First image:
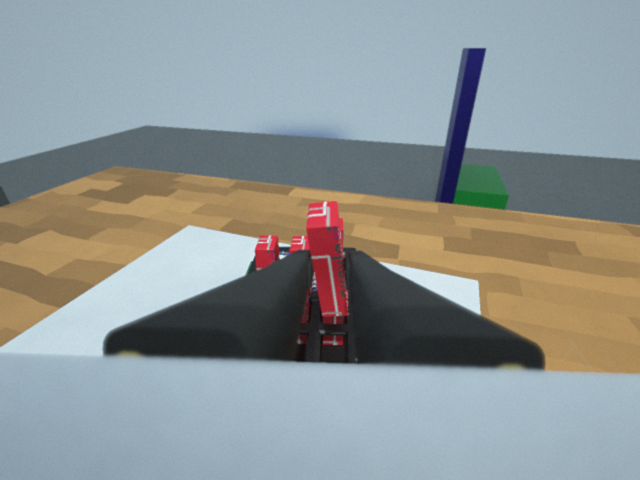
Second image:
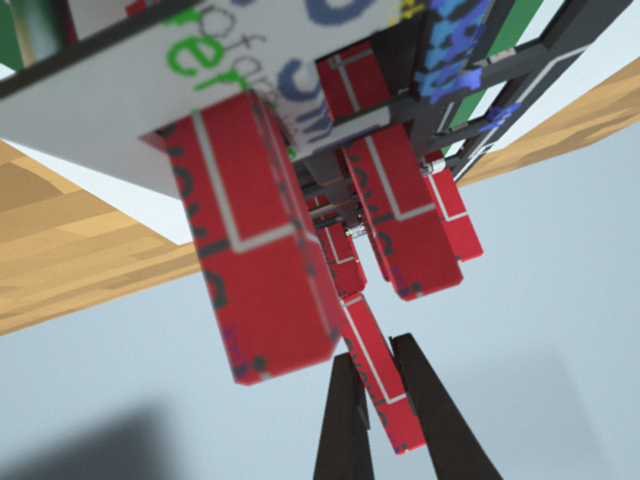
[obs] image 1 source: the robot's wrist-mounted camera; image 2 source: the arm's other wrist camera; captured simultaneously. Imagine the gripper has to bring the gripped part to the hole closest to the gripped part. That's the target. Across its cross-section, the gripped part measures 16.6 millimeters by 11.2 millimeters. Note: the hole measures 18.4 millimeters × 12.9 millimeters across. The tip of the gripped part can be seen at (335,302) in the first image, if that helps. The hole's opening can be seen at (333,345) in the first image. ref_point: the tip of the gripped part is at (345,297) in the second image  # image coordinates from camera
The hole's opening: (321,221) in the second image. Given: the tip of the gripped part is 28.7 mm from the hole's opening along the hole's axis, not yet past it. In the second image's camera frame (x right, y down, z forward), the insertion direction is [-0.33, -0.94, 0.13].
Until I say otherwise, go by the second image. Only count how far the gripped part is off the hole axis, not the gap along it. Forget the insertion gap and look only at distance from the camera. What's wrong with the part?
Too close to the camera.
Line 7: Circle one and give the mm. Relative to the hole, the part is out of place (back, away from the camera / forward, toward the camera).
Forward, toward the camera, 1 mm
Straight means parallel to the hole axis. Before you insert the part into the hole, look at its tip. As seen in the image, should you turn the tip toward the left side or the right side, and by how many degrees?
The right side, 6 degrees
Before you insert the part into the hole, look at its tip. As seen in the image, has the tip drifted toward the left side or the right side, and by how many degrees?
The left side, 6 degrees
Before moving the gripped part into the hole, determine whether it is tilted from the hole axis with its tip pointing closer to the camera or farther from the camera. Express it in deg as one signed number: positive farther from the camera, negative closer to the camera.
8
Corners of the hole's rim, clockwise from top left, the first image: (320,331), (345,332), (346,361), (319,360)
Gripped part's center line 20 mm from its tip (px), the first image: (330,270)
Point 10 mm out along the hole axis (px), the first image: (333,331)
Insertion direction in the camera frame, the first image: [0.00, 0.87, 0.50]
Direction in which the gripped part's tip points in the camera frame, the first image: [0.13, 0.80, 0.59]
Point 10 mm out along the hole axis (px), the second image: (330,247)
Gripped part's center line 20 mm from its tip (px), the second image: (371,351)
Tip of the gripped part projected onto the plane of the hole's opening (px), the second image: (319,222)
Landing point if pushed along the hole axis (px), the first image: (334,347)
